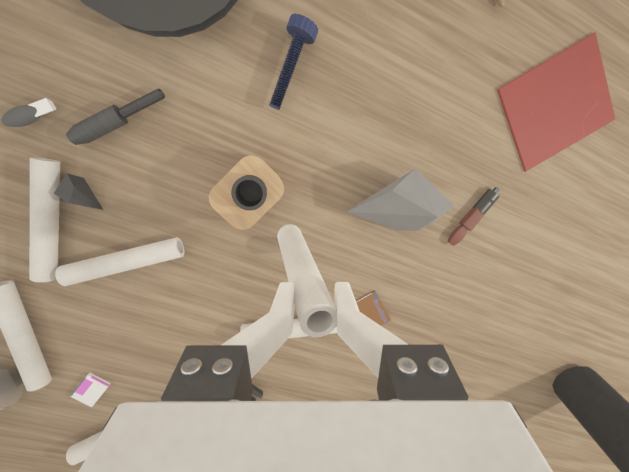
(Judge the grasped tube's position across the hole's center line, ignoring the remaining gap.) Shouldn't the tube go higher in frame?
Yes

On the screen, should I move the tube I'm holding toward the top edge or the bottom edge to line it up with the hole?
top

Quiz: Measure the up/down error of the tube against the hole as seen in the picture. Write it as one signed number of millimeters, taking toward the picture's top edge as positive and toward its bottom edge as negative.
-24.2 mm

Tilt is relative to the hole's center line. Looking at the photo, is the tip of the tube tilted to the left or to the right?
To the left.

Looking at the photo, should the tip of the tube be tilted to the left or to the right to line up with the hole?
To the right.

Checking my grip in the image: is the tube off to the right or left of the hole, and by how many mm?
Right, 23.3 mm

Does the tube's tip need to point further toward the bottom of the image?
Yes
